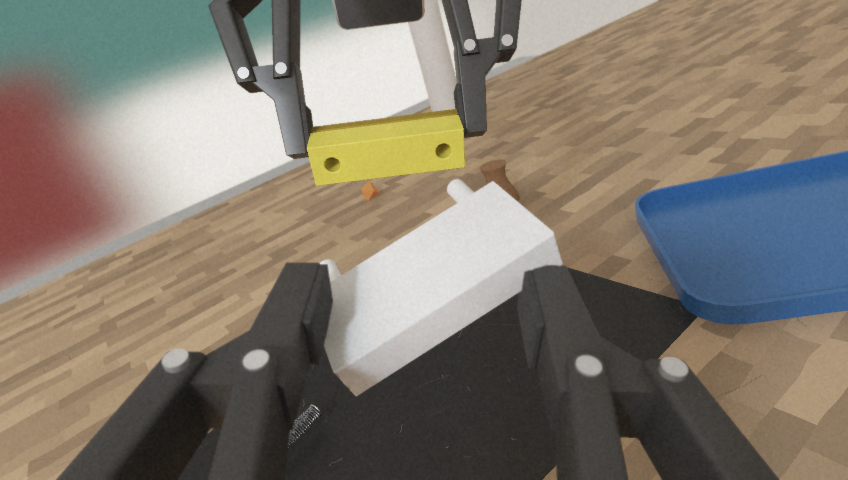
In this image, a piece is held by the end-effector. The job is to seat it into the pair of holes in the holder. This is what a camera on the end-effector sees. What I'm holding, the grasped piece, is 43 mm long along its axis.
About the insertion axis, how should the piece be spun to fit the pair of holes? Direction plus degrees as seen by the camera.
CW 18°
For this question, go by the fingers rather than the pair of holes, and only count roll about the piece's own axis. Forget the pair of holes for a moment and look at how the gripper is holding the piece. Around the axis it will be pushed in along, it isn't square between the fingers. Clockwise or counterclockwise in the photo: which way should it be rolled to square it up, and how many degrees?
clockwise, 23 degrees
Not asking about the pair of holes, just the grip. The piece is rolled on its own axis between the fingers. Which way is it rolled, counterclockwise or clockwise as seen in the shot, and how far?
Counterclockwise, 23°
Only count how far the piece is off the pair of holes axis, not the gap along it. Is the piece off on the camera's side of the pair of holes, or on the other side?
the camera's side
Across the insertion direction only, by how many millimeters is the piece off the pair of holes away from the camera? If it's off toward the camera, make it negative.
-6.2 mm
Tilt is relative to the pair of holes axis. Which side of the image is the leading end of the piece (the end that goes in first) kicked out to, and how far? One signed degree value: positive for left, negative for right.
18°
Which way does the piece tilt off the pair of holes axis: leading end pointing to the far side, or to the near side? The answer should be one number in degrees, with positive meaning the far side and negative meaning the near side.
+1
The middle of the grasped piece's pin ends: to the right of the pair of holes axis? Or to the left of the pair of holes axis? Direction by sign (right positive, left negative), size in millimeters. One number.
-0.2
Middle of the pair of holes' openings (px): x=388, y=158
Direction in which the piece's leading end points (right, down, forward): [-0.38, -0.52, 0.77]
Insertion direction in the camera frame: [-0.07, -0.58, 0.81]
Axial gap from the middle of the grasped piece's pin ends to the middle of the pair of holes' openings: 59.3 mm
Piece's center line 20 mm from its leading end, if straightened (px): x=393, y=267
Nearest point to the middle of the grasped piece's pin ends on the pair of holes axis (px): x=392, y=243
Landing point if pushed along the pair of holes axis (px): x=386, y=144
